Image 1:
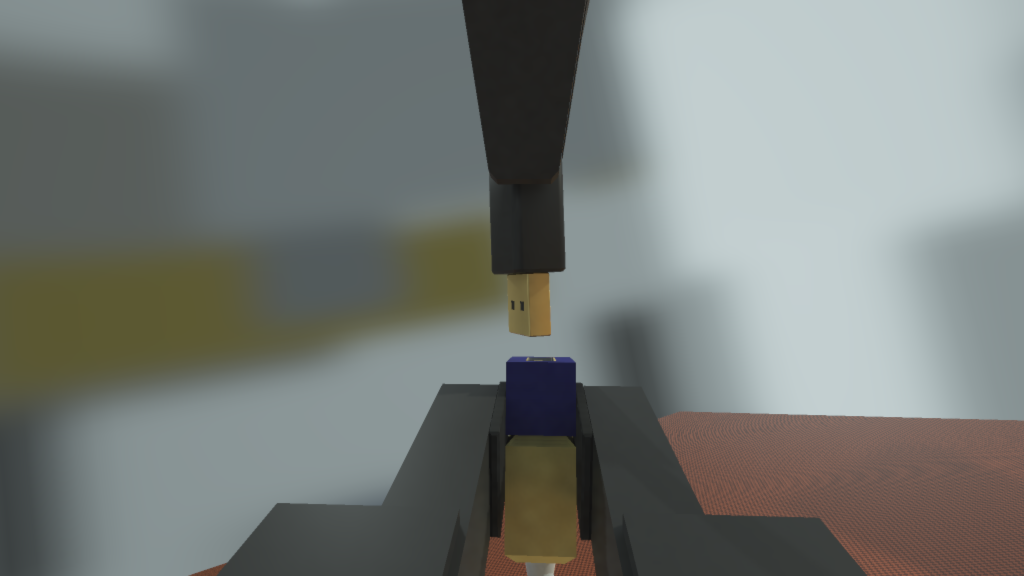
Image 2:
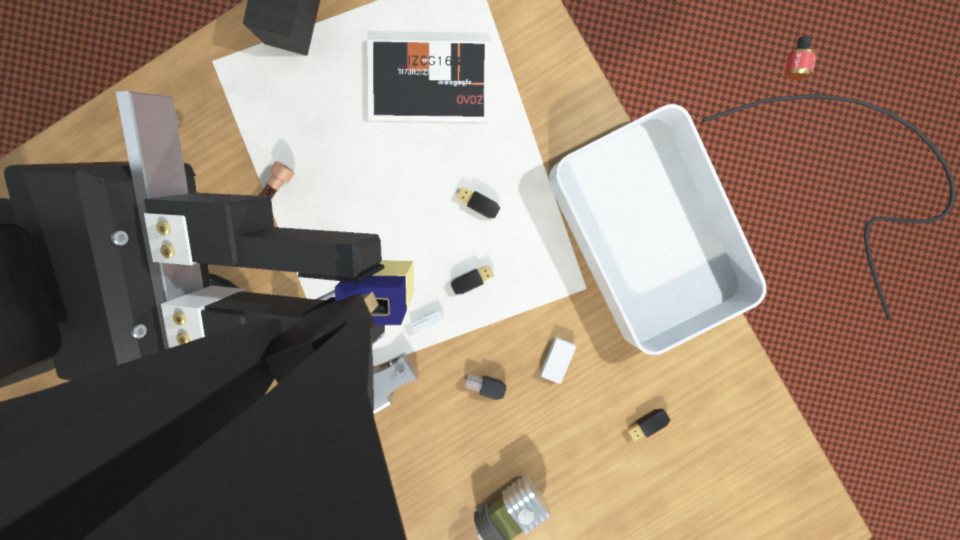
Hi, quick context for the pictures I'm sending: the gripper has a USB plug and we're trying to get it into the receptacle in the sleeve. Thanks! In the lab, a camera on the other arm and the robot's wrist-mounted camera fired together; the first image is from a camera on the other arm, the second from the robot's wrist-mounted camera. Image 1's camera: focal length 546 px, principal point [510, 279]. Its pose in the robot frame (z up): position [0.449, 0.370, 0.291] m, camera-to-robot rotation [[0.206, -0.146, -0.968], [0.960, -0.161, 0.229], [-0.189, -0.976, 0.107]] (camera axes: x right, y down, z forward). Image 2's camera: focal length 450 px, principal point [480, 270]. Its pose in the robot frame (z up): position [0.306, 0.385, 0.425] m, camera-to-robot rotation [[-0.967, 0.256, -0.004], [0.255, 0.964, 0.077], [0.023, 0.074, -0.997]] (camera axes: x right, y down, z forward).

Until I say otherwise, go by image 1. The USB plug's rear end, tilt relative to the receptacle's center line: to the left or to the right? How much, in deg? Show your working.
Leading end at [529, 334]
20 mm back along its center line: [525, 232]
If it were straight, that would be at [529, 233]
The difference has a component of 3.6 px to the left
At about 5.04 px/mm, that's 3.6 / 5.04 = 0.7 mm
Its rear end leans asin(0.7 / 20) = 2° that way, so its leading end points to the right
Answer: 2° left

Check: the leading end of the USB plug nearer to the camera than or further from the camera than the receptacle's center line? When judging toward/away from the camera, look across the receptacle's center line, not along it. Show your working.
Image 1: leading end at [529, 334], receptacle at [540, 359]
Image 2: leading end at [357, 305], receptacle at [368, 306]
Let g be the gap along the axis, d the offset away from image 1's camera, and s the offset to the right in image 1
s ≈ -2.4 mm
In image 1 it looks 4.9 mm out along the axis: 1.0 g + 0.05 d = 4.9
In image 2 it looks -2.8 mm across the axis (right is positive): 0.83 d + 0.55 s = -2.8
Solving: g = 5.0 mm, d = -1.8 mm
Answer: nearer

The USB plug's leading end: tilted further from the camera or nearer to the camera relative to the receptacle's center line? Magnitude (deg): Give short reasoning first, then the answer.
If it were straight, the USB plug would be seen about 90° from end-on
It's seen about 85° from end-on
Its rear end leans 90 - 85 = 5° nearer to the camera, so its leading end points further from the camera
Answer: 5° further

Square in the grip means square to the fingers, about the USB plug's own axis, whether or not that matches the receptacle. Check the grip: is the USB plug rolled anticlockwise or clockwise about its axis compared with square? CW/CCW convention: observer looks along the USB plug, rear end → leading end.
anticlockwise

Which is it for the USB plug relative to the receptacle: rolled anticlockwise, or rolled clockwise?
anticlockwise

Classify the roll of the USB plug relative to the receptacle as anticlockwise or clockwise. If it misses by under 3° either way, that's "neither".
anticlockwise

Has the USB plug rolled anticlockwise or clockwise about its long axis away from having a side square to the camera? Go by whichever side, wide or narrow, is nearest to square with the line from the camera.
anticlockwise
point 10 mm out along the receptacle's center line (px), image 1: [541, 308]
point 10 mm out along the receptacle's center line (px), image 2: [360, 318]
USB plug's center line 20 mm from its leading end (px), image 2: [331, 329]
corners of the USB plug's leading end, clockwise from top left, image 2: [337, 304], [372, 291], [378, 305], [343, 318]
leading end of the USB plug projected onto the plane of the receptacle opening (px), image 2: [361, 299]
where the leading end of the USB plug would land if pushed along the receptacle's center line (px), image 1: [528, 359]
